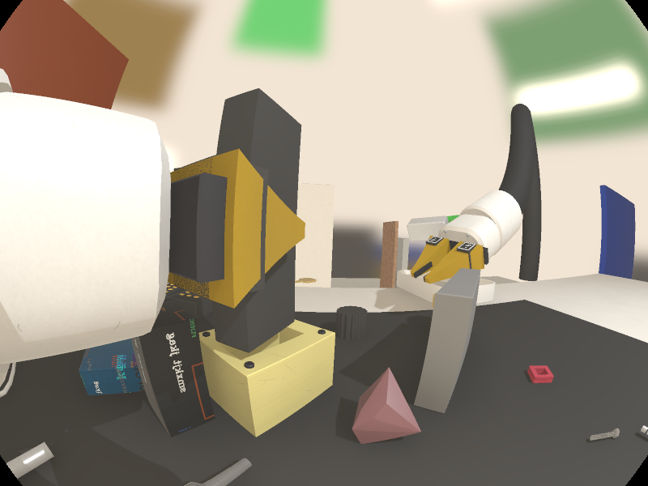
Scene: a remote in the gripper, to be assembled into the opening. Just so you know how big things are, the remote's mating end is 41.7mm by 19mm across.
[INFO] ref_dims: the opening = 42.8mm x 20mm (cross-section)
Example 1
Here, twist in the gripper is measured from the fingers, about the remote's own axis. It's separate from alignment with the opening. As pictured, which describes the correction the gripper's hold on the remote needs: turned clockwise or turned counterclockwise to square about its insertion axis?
It needs to be turned clockwise.
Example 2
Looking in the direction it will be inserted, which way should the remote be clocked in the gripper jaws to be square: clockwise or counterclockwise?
Clockwise
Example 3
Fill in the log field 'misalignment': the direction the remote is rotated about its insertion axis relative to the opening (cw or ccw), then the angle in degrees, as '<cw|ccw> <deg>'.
ccw 17
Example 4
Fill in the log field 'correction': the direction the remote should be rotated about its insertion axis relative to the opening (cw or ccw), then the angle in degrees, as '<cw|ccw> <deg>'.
cw 17
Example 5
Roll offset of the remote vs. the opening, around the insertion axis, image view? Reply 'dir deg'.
ccw 17
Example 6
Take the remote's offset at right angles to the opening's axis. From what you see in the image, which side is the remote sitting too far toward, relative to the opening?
The left
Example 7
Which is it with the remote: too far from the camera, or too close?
Too close to the camera, 3.5 mm.
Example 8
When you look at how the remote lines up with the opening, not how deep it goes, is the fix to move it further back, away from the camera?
Yes
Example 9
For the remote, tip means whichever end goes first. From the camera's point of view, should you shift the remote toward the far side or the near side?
The far side
